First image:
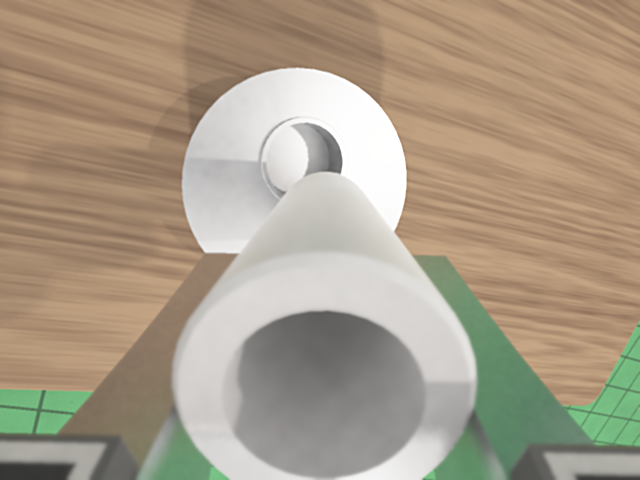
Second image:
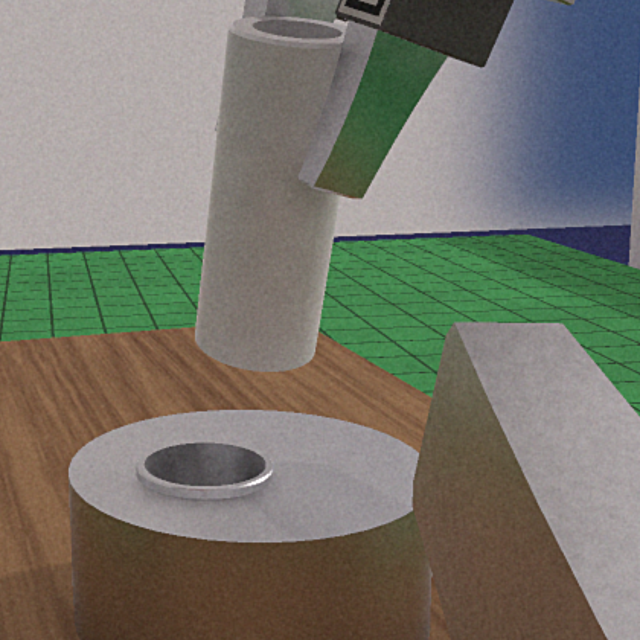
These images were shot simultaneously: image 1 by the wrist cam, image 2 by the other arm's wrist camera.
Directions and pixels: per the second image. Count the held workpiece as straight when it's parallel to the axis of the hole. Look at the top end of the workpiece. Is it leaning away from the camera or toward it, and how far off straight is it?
Toward the camera, 13 degrees
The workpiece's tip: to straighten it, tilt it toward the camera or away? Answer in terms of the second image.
Toward, by 13°.
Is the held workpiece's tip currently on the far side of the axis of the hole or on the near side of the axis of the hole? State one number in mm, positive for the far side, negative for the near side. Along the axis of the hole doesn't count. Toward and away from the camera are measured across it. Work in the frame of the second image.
+8.9
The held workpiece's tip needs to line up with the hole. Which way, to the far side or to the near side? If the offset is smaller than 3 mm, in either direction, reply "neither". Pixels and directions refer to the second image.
near side
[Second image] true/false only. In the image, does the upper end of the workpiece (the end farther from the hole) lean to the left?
false
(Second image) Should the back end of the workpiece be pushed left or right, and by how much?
Left, 7°
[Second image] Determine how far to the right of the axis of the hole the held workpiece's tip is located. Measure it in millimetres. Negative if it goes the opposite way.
+13.9
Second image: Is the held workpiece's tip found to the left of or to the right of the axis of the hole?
right
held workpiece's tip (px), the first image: [325, 219]
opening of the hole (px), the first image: [305, 163]
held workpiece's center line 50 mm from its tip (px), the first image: [324, 273]
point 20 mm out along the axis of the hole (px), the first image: [316, 168]
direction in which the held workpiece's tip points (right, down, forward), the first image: [0.02, -0.28, 0.96]
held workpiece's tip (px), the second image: [254, 341]
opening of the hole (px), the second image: [204, 463]
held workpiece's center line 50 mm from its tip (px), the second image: [277, 169]
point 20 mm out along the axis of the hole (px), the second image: [203, 393]
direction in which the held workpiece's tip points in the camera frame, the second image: [-0.06, 0.91, 0.41]
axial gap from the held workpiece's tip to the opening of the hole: 32.1 mm
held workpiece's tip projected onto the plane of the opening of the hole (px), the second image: [255, 452]
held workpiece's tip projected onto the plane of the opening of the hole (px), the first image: [306, 201]
